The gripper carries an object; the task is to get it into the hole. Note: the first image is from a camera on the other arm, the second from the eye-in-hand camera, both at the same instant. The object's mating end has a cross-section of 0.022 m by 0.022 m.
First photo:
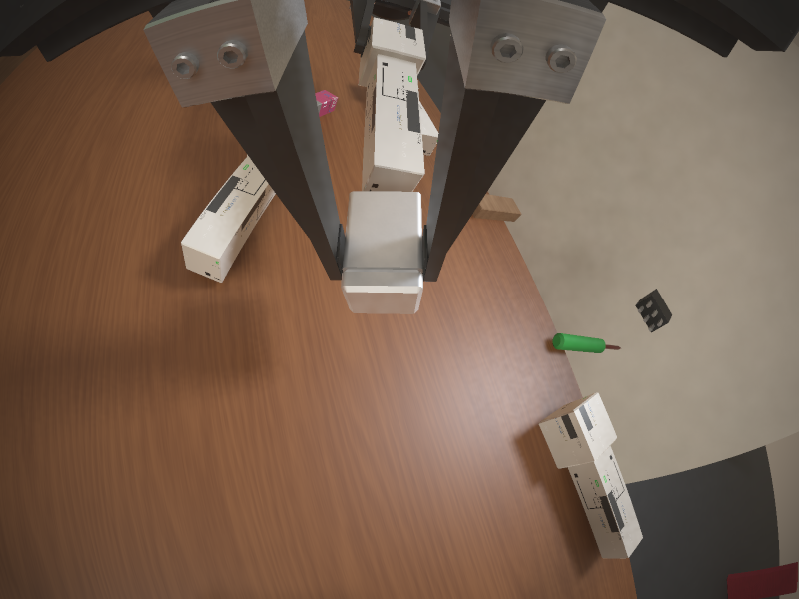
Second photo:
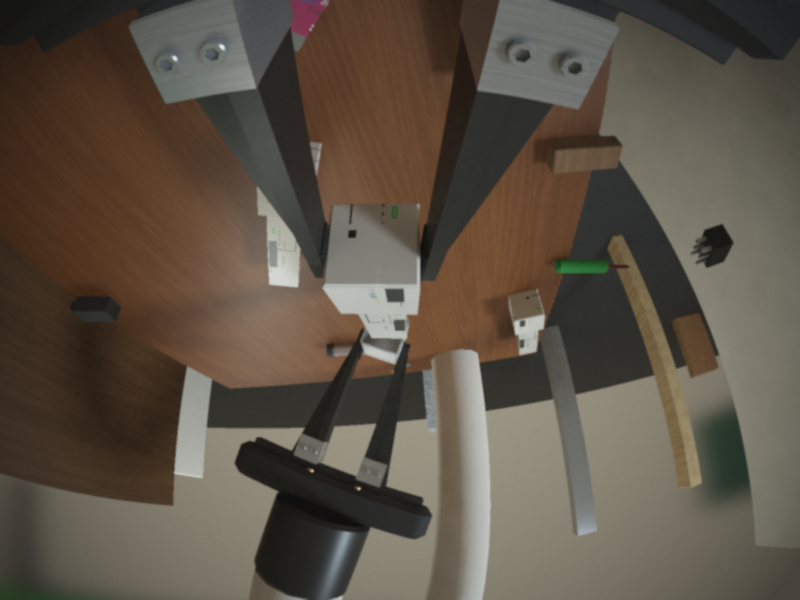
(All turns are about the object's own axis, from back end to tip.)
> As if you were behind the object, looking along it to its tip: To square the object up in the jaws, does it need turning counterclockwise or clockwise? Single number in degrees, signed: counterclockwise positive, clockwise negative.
-0.2
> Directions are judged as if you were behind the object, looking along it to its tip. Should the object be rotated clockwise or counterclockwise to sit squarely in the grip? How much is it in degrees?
Clockwise, 0.2°
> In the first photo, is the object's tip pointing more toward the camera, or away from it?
Toward
